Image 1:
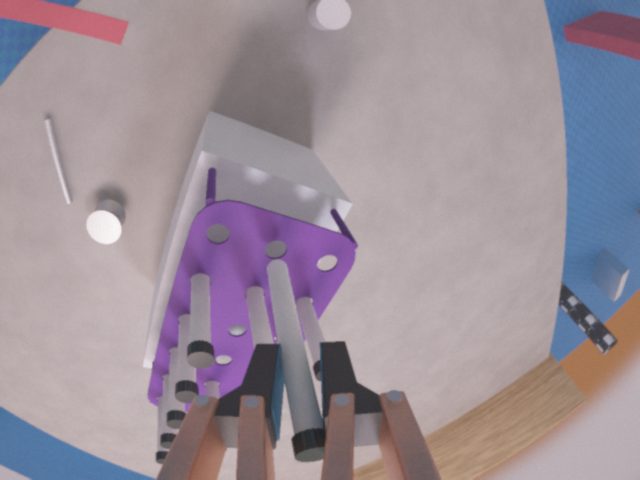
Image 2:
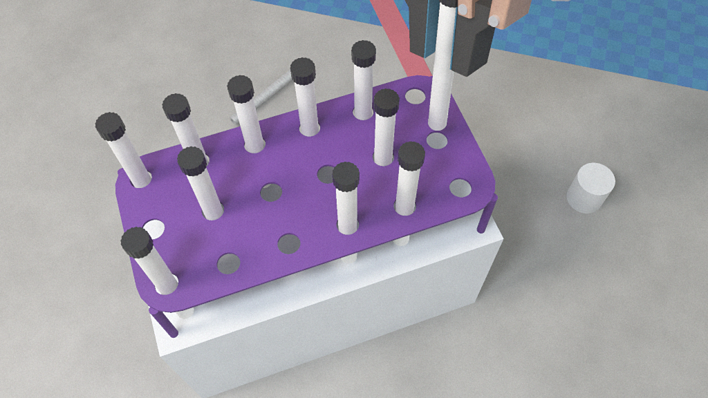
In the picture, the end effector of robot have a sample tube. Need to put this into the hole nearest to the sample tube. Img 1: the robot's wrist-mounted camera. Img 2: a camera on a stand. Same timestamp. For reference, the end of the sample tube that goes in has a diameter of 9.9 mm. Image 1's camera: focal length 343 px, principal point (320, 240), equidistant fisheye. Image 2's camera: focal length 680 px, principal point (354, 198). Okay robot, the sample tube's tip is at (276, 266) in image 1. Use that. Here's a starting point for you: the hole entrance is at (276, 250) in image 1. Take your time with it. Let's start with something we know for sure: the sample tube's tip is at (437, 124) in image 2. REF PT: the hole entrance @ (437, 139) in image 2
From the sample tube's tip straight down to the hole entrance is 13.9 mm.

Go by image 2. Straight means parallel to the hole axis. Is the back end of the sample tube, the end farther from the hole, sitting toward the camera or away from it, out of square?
Away from it

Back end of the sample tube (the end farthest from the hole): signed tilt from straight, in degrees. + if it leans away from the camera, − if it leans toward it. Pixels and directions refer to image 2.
2.4°

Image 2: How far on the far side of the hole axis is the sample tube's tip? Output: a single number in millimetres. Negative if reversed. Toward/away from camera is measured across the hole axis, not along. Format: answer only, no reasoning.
1

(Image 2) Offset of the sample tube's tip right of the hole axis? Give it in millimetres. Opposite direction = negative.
-2

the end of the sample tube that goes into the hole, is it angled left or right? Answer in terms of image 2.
right

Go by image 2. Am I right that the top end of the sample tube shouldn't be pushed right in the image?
No
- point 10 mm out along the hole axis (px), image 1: (279, 261)
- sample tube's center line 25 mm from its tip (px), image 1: (283, 301)
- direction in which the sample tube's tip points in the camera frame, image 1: [-0.20, -0.53, 0.82]
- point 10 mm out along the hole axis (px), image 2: (439, 129)
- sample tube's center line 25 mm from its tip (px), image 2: (440, 94)
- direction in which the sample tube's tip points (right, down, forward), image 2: [0.03, 0.51, 0.86]
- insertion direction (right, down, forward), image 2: [0.01, 0.46, 0.89]
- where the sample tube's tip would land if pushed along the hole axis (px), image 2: (434, 138)
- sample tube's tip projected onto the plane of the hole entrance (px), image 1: (272, 250)

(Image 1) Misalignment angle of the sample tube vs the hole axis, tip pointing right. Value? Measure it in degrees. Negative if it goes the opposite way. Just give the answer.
2.8

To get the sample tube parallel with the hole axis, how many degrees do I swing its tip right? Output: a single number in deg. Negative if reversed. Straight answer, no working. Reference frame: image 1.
-2.8
